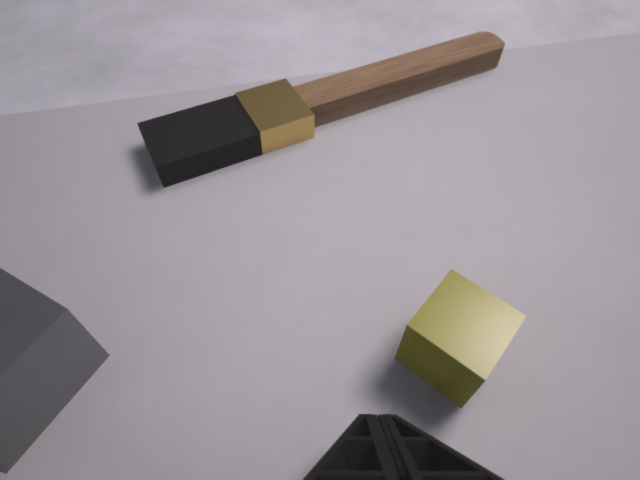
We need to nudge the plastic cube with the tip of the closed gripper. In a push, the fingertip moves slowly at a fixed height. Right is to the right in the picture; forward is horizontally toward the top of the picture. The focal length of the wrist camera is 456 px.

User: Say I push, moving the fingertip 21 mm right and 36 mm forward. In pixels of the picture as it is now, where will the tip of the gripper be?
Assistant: [434, 313]

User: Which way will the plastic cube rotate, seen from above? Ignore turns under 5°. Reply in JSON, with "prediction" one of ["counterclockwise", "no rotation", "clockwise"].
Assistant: {"prediction": "clockwise"}

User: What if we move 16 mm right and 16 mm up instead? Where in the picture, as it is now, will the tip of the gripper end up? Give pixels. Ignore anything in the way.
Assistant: [452, 418]

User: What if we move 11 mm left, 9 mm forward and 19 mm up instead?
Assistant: [338, 378]

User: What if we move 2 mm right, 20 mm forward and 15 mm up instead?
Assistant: [384, 340]

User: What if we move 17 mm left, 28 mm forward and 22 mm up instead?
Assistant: [312, 299]
